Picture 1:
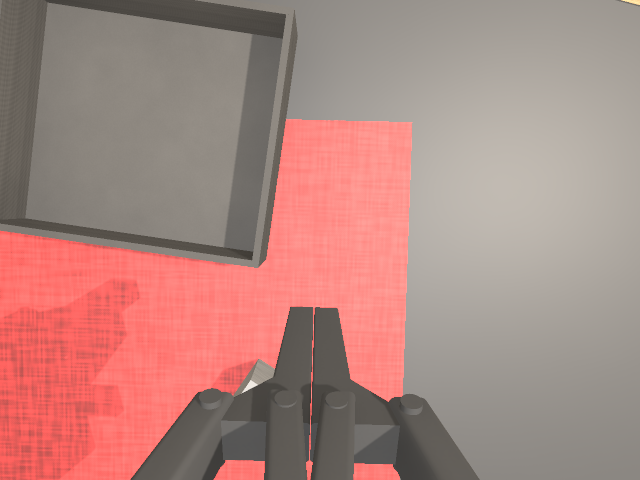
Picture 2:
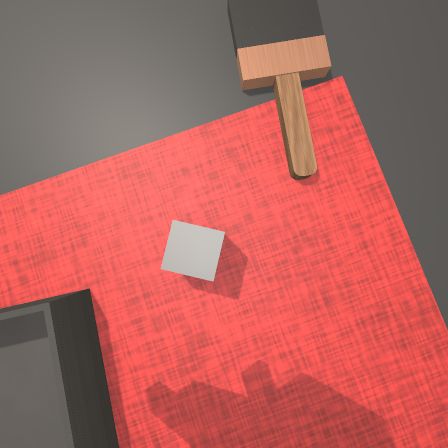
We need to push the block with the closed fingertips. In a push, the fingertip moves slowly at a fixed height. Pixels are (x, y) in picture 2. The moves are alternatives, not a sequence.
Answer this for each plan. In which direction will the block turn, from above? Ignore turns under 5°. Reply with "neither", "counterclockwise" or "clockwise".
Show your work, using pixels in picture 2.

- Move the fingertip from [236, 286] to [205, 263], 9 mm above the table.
Center of mass: [196, 249]
Looking along the push, its line passes 6 mm left of the center of mass.
Pushing on the left turns it clockwise.
Answer: clockwise

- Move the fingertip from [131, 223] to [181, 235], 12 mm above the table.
Center of mass: [196, 249]
Looking along the push, its line passes 7 mm left of the center of mass.
Pushing on the left turns it clockwise.
Answer: clockwise
